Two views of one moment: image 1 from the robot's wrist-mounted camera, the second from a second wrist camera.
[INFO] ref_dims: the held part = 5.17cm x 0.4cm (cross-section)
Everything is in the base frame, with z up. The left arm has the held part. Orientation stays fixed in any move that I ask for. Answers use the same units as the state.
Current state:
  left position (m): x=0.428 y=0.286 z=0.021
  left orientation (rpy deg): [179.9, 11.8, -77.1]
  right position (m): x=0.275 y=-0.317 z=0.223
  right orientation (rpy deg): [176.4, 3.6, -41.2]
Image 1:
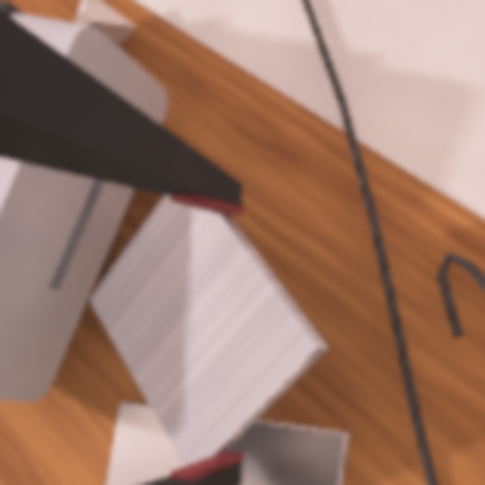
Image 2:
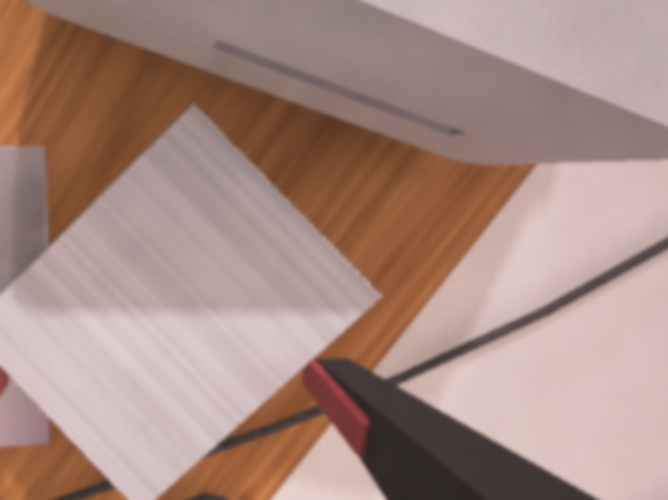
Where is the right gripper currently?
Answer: x=0.275 y=-0.317 z=0.223

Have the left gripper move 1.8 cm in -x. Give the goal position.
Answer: x=0.410 y=0.286 z=0.021
